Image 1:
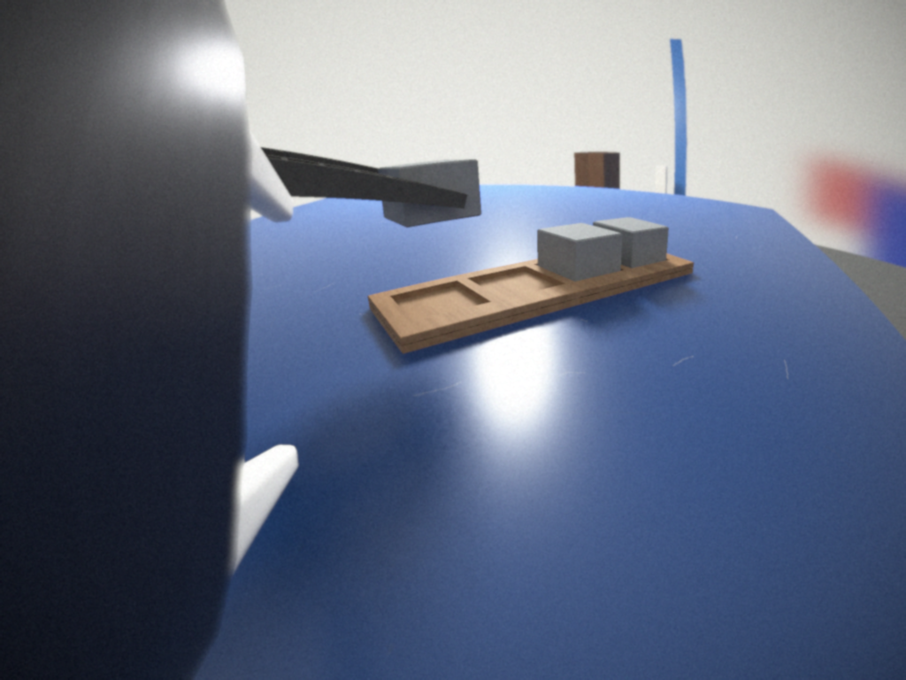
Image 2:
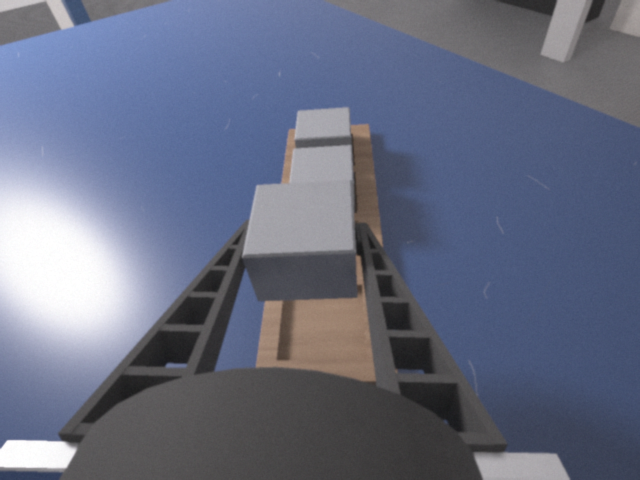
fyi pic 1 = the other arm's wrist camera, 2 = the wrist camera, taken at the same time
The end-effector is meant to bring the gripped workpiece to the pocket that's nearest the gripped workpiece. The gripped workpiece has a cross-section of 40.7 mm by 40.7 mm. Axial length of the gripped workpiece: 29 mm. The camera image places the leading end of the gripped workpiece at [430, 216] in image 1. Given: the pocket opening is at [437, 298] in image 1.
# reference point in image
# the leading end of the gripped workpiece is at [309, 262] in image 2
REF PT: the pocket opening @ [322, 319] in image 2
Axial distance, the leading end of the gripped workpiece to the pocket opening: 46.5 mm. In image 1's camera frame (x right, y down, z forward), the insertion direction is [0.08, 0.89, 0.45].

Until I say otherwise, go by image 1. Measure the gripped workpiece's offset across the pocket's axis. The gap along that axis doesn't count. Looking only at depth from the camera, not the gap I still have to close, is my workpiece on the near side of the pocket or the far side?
It's on the far side.
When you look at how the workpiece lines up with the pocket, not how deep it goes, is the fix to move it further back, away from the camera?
No
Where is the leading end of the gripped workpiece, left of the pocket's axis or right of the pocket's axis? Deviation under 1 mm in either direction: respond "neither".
neither
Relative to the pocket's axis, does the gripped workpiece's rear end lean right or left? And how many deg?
0 deg
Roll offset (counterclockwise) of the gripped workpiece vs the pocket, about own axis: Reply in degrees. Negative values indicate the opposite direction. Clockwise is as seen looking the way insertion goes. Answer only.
0
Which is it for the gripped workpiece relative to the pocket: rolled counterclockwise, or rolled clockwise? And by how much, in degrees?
0 deg
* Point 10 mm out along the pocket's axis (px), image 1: [436, 281]
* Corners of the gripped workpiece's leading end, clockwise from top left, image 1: [385, 218], [448, 208], [479, 215], [407, 227]
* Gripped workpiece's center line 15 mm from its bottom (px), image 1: [427, 189]
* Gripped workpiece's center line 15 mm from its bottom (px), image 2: [305, 239]
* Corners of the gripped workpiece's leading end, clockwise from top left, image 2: [270, 233], [352, 229], [355, 297], [260, 300]
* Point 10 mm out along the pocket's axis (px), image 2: [320, 309]
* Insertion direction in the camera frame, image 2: [0.08, 0.67, 0.74]
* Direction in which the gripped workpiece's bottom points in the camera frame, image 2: [0.08, 0.67, 0.74]
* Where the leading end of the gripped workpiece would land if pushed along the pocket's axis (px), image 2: [319, 318]
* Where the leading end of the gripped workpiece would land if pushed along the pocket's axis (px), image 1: [438, 297]
